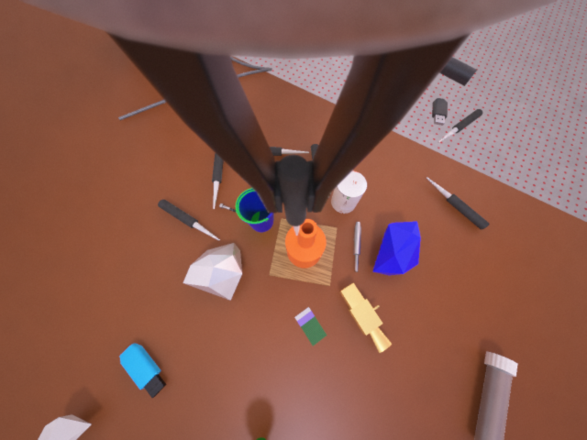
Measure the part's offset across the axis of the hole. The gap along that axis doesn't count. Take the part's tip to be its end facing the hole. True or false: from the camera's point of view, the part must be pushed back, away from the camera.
True
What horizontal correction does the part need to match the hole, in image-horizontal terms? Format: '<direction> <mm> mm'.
right 7.0 mm
